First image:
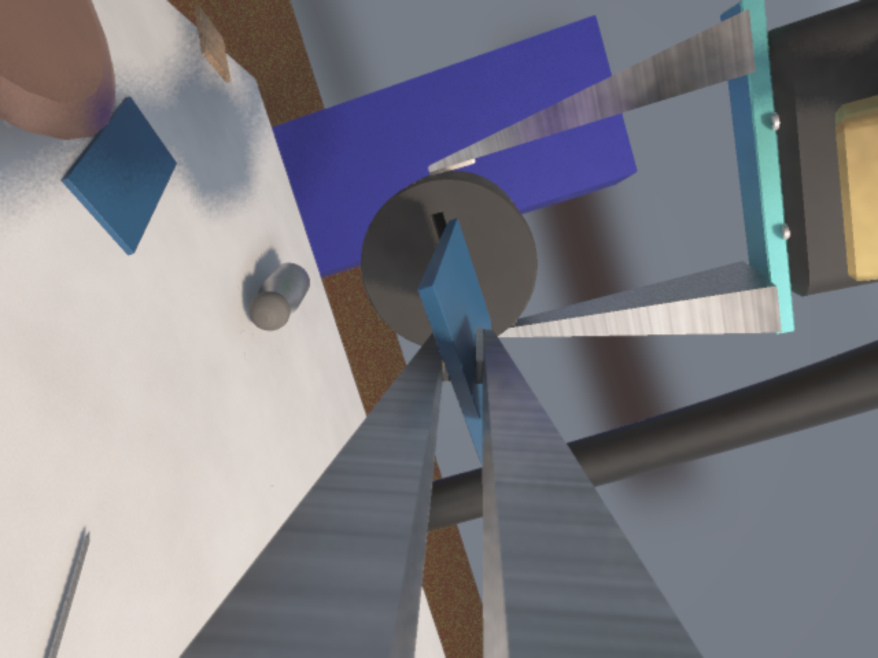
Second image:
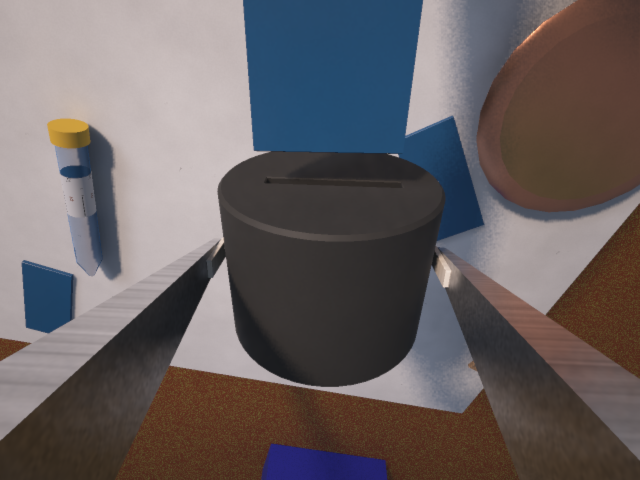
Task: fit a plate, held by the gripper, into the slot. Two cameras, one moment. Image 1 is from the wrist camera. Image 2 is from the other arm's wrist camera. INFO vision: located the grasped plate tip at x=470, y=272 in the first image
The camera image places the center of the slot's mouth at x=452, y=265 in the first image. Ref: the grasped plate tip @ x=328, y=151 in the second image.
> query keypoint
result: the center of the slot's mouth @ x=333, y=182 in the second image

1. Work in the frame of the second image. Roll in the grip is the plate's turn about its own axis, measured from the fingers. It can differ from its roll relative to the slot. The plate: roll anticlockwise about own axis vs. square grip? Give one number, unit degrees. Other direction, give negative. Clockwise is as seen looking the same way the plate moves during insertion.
+20.5

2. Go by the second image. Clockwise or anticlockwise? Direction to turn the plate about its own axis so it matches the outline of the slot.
clockwise

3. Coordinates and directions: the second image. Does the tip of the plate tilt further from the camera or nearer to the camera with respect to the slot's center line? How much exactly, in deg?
nearer, 1.3°

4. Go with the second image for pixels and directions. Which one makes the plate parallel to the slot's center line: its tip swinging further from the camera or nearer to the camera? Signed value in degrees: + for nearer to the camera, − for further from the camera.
-1.3

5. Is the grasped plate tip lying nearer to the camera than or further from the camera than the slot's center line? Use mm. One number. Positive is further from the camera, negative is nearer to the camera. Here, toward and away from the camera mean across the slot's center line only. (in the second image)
-6.2
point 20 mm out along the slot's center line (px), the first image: x=449, y=279
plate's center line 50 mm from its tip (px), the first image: x=464, y=322
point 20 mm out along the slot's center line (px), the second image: x=337, y=106
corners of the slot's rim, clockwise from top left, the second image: x=267, y=177, x=400, y=181, x=403, y=187, x=264, y=182
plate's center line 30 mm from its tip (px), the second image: x=332, y=7
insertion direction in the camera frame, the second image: [-0.02, 0.85, 0.52]
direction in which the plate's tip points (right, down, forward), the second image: [-0.02, 0.86, 0.51]
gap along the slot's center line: 10.8 mm
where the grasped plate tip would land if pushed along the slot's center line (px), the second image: x=326, y=191
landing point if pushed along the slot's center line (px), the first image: x=470, y=265
